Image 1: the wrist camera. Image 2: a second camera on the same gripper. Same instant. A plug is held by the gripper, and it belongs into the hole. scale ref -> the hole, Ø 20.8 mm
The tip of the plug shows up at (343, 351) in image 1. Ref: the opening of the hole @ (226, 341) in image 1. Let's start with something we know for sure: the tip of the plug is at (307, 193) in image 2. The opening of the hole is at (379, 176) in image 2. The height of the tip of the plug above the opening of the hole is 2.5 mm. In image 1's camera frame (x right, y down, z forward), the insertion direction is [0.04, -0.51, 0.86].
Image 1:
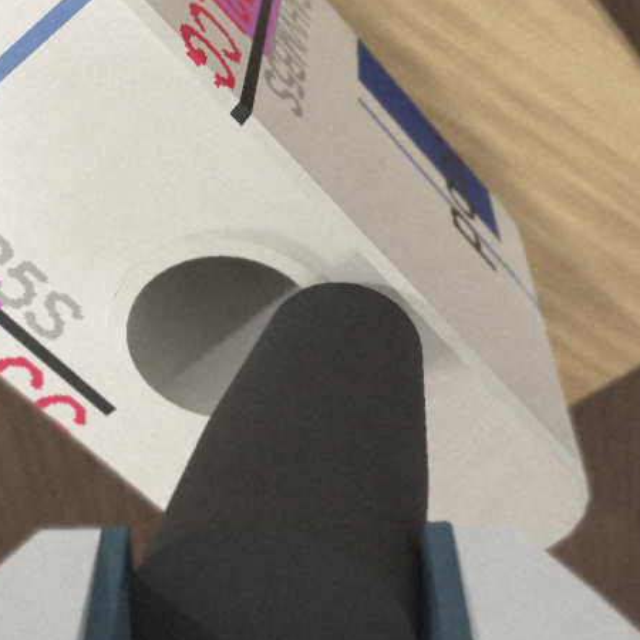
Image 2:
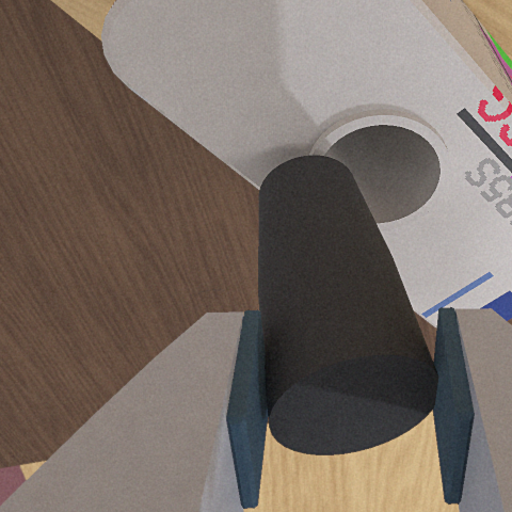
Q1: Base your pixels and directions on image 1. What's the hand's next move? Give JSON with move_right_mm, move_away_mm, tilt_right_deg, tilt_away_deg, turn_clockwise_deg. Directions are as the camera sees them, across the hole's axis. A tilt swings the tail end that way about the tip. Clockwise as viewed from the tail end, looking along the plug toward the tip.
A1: {"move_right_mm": -12.0, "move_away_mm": 1.7, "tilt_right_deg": 8, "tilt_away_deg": 3, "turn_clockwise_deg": 0}
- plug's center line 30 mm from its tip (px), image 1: (289, 559)
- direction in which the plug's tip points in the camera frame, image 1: [0.17, -0.44, 0.88]
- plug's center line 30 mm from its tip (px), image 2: (343, 348)
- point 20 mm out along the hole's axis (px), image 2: (394, 261)
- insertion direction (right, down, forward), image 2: [-0.08, -0.56, 0.83]
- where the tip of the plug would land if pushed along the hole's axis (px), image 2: (307, 183)
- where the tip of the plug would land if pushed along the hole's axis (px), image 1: (343, 337)

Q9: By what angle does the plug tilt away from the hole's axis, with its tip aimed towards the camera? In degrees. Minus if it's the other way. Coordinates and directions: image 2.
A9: 4
